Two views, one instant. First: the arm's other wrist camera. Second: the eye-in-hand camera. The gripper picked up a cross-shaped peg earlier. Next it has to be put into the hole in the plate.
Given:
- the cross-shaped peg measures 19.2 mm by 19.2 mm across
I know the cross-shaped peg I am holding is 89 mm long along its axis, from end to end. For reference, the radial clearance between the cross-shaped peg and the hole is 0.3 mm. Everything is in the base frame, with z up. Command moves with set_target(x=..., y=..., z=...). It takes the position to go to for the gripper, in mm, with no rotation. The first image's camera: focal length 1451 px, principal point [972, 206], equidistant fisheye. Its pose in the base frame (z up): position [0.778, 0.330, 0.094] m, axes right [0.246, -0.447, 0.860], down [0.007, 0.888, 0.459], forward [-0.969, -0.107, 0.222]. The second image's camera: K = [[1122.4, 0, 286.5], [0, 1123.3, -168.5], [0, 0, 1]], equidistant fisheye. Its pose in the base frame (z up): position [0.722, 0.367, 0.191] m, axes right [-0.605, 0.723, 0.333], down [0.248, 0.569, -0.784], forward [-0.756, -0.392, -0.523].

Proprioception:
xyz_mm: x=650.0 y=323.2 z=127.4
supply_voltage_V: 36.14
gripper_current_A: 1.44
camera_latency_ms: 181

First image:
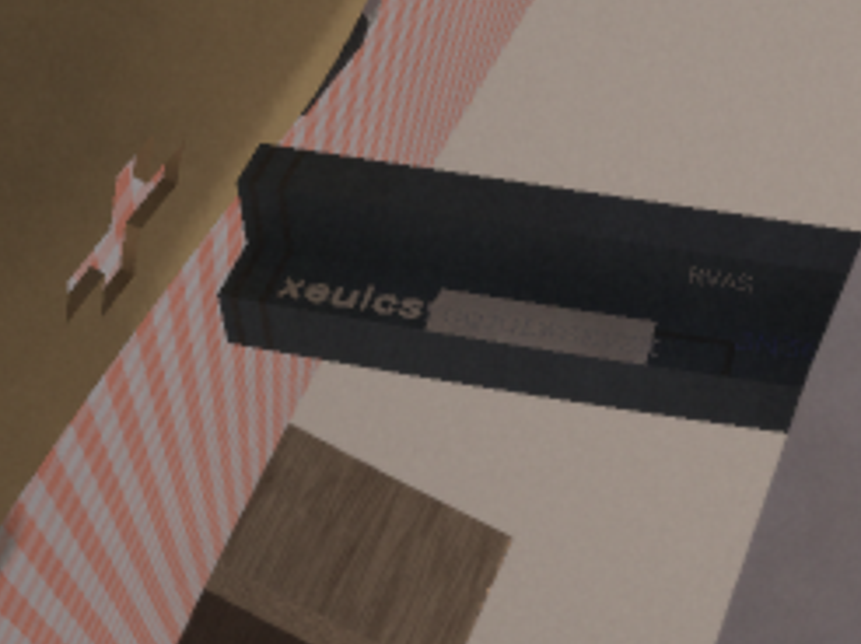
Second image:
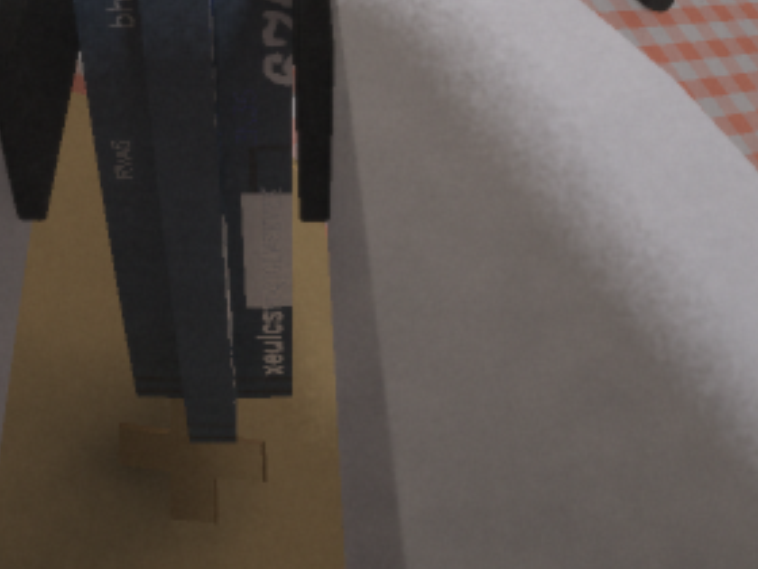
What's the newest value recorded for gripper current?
1.44 A
